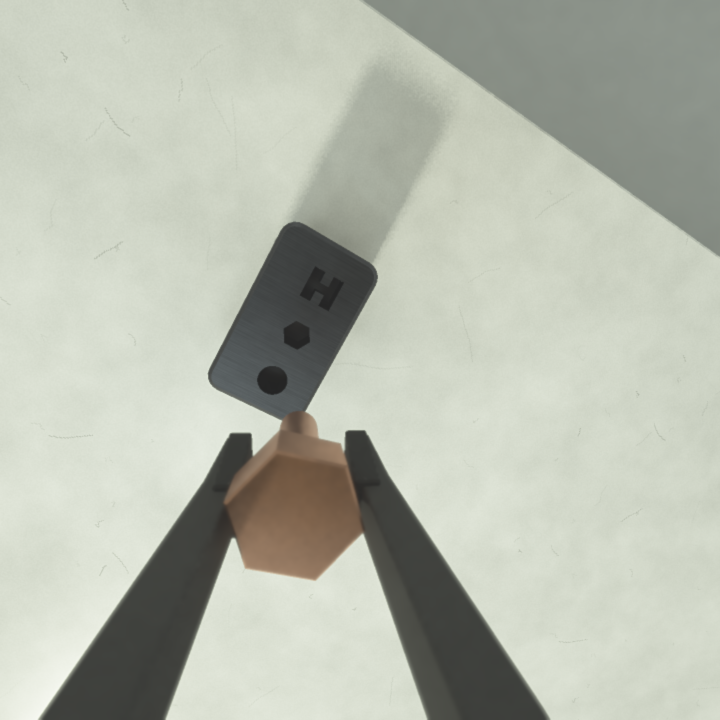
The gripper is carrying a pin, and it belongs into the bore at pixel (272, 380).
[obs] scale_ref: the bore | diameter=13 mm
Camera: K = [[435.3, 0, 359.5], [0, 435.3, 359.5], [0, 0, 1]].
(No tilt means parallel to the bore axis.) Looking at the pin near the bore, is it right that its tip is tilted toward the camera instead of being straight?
No

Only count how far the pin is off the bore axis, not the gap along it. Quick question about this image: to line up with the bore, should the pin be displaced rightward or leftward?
It should be displaced leftward.

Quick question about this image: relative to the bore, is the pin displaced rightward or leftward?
It's displaced rightward.
